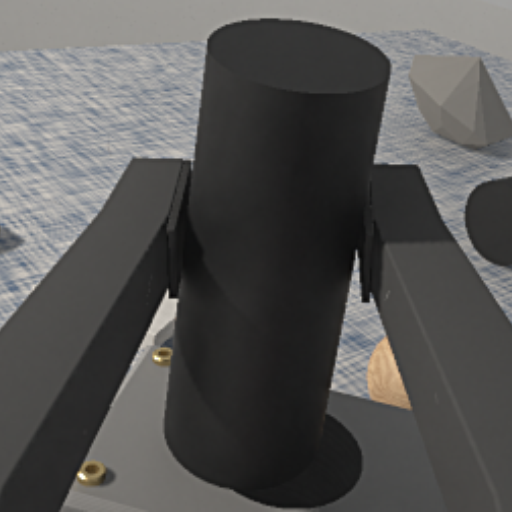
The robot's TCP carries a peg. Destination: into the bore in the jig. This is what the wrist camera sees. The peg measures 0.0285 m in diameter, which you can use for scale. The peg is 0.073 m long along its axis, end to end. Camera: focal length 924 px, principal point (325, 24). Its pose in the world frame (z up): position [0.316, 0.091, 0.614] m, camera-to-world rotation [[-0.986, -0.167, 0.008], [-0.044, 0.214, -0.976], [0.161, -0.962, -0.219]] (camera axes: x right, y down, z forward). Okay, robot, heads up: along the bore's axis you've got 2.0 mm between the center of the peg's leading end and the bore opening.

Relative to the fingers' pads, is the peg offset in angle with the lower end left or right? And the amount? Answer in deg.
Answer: Left, 7 degrees
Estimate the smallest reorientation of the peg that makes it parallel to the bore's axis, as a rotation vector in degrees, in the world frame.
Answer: [8, 0, 0]
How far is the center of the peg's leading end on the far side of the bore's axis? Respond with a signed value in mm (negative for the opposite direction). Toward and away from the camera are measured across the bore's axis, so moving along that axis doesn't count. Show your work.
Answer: Lower end at (242, 425), bore at (283, 449)
Gap along the axis ≈ 2.0 mm
Pushed straight in, it lands at (241, 435)
Its miss has a component of 6.9 px away from the camera
Scale that way ≈ 3.69 px/mm
Offset = 6.9 / 3.69 = 1.9 mm
So: +1.9
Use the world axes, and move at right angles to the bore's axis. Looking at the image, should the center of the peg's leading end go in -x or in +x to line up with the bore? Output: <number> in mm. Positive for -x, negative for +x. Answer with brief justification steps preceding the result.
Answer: Move right ≈ 8.0 mm, along [-1.00, 0.00, 0.00]
Move away from the camera ≈ -1.9 mm, along [0.00, -1.00, 0.00]
x: 8.0 × -1.0 + -1.9 × 0.0 = -8.0 mm
So: +8.0
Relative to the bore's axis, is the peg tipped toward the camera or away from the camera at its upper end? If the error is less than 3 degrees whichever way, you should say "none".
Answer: Toward
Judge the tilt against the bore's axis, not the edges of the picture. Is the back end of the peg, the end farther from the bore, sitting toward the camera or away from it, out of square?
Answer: Toward the camera
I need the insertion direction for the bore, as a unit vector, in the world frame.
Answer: [0.00, 0.00, -1.00]
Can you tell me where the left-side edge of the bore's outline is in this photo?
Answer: (204, 435)
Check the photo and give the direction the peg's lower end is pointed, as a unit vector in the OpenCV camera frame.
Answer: [-0.15, 0.93, 0.34]
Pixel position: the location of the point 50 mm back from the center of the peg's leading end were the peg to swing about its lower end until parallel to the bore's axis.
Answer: (284, 168)
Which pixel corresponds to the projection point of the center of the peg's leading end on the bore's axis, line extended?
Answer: (285, 439)
